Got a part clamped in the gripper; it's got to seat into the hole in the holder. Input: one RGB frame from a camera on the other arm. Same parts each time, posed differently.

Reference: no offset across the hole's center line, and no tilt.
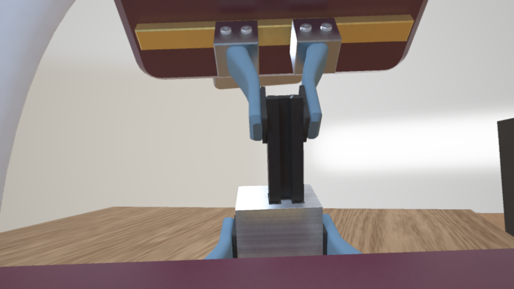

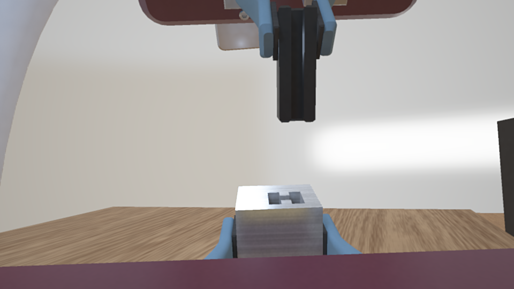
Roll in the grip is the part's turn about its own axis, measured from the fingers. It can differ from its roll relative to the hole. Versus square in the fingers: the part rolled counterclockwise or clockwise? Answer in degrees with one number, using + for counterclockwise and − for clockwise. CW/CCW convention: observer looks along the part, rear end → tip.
0

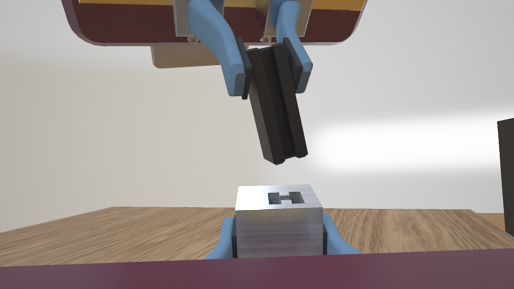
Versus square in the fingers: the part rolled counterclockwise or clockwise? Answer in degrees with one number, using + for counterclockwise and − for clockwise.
0

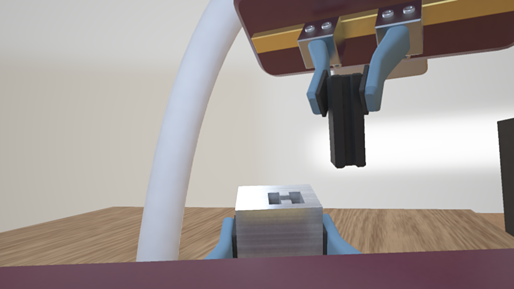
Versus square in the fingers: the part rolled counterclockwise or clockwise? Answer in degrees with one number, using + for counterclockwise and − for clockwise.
+25

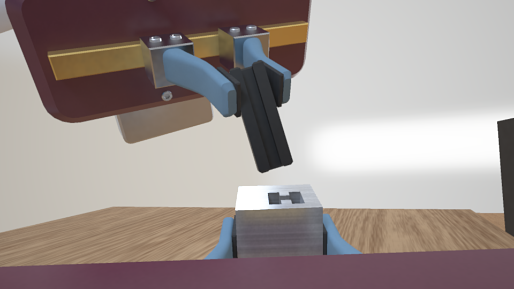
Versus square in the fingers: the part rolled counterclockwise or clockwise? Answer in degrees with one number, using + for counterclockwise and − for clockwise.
-21

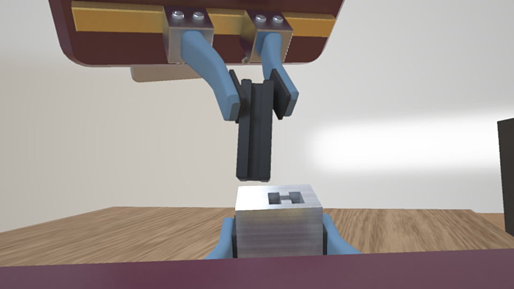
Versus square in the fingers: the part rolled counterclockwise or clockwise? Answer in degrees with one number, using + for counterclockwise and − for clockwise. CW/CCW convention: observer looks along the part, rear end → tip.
-22

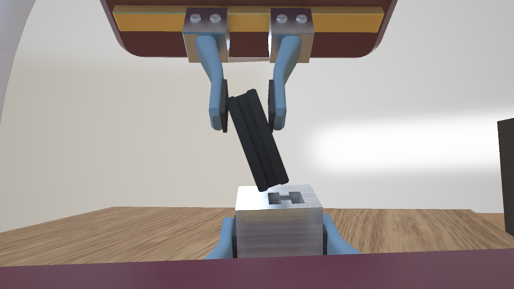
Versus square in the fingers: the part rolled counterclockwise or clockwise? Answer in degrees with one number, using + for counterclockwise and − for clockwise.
-1

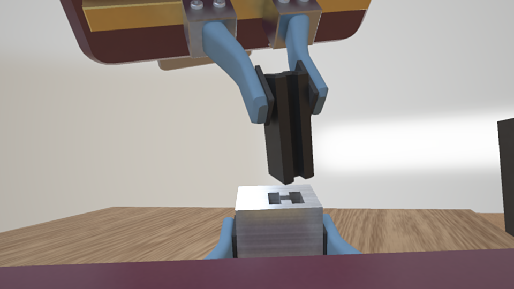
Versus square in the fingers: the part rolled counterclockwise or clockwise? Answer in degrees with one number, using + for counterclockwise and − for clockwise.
+8
